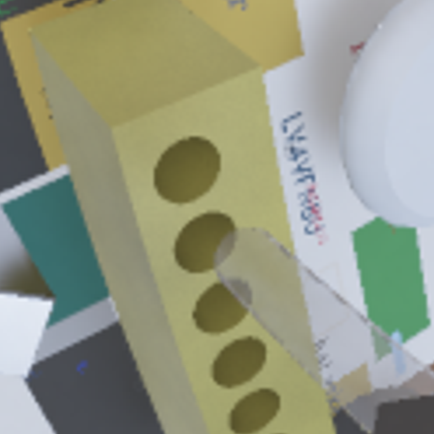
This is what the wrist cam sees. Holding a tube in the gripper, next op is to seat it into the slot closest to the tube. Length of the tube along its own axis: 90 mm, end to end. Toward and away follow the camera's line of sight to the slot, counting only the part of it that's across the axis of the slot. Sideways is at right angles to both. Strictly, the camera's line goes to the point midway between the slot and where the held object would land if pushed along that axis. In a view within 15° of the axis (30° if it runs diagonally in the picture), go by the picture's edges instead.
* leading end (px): [244, 256]
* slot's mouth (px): [187, 170]
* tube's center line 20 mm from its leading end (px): [297, 308]
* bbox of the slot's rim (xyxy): [153, 136, 220, 203]
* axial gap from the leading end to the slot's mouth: 25 mm
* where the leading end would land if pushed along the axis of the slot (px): [174, 184]
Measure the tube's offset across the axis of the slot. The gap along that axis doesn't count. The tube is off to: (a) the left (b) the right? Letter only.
a
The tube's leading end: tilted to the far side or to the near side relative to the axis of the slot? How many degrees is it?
13° to the far side
